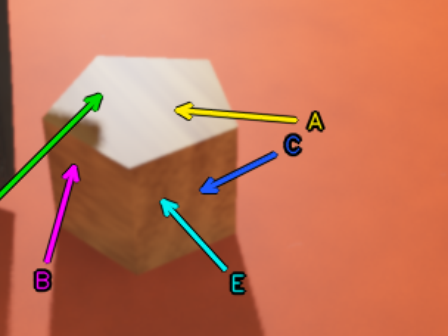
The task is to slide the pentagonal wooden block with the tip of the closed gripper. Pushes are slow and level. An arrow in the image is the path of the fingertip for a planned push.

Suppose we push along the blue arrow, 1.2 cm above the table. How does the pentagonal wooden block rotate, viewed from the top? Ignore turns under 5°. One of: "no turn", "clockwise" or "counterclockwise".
clockwise
